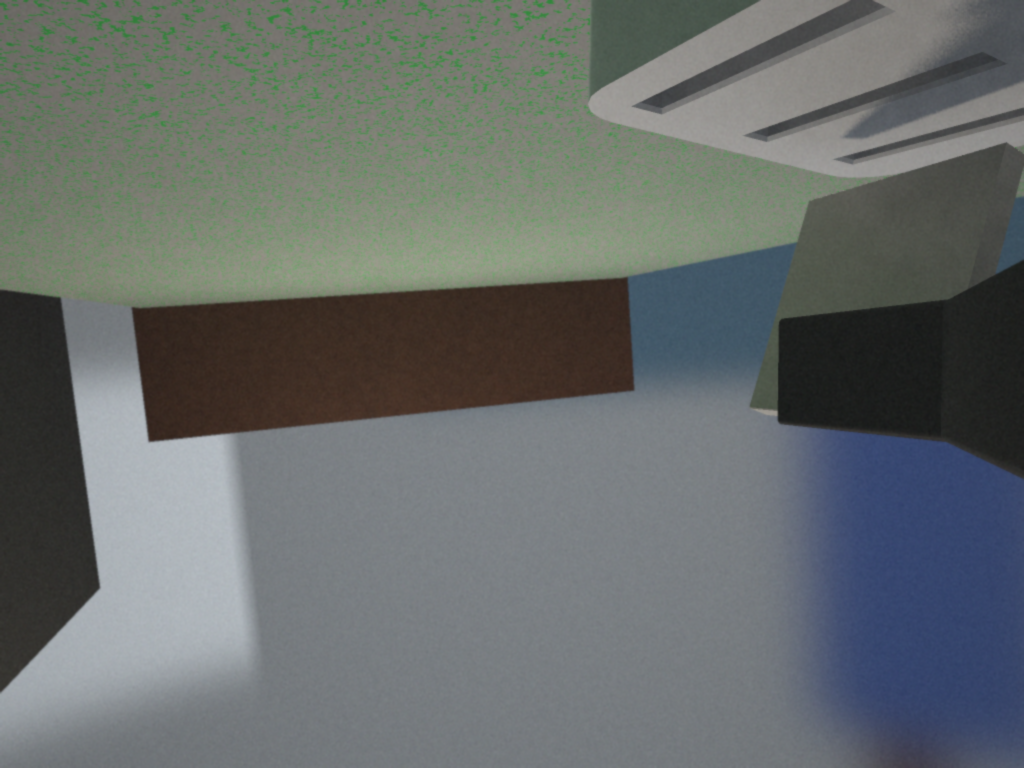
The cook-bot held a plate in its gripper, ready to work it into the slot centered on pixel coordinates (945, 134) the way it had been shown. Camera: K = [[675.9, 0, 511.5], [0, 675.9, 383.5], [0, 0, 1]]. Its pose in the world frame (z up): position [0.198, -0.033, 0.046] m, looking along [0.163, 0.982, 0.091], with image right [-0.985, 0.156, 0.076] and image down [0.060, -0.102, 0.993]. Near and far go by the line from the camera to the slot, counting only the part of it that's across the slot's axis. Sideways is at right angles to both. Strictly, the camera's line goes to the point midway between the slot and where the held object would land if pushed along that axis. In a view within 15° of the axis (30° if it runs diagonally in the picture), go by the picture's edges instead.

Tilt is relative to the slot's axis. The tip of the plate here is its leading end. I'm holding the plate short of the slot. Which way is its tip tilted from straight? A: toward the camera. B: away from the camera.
B
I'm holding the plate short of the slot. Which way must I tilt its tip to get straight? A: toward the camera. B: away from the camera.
A
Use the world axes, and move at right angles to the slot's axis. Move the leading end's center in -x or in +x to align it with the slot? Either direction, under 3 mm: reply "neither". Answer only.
-x
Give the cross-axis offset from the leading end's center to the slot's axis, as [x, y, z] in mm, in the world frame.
[-8.7, 6.5, 1.2]
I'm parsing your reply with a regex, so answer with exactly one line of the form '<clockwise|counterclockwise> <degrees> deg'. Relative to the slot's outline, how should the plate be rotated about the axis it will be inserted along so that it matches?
clockwise 10 deg
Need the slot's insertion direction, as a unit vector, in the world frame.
[-0.09, 0.07, -0.99]
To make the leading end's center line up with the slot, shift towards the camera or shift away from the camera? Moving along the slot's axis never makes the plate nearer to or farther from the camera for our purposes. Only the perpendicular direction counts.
Away
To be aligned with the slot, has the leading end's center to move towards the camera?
No
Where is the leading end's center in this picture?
x=902, y=180
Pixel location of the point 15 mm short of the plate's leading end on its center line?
x=877, y=269
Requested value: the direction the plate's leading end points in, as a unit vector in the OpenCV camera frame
[0.30, -0.95, 0.08]
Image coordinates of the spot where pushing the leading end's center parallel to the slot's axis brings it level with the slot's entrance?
x=904, y=122
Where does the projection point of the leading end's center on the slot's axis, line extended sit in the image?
x=943, y=189
